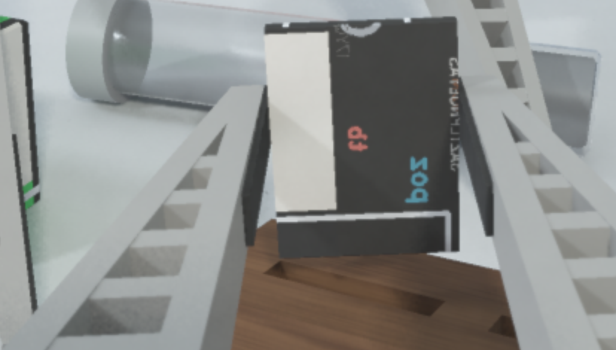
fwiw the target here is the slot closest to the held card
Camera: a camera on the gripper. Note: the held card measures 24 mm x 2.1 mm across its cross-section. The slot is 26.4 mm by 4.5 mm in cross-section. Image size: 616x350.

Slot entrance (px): (351, 286)
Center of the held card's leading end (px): (369, 252)
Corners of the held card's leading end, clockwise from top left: (279, 252), (458, 245), (459, 252), (279, 259)
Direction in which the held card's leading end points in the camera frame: [0.04, 0.95, 0.32]
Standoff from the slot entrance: 6 mm
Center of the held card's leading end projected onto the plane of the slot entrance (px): (371, 292)

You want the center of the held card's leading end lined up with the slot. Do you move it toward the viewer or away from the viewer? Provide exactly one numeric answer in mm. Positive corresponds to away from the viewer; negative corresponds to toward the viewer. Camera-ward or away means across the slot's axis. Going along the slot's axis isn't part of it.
2

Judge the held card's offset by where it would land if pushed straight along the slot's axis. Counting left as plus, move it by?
3 mm

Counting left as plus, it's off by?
-3 mm

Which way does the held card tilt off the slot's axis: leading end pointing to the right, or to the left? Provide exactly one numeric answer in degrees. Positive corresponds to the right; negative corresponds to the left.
0

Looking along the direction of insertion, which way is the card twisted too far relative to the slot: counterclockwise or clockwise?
counterclockwise

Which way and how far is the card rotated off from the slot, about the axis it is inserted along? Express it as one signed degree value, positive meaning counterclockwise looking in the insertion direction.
+31°
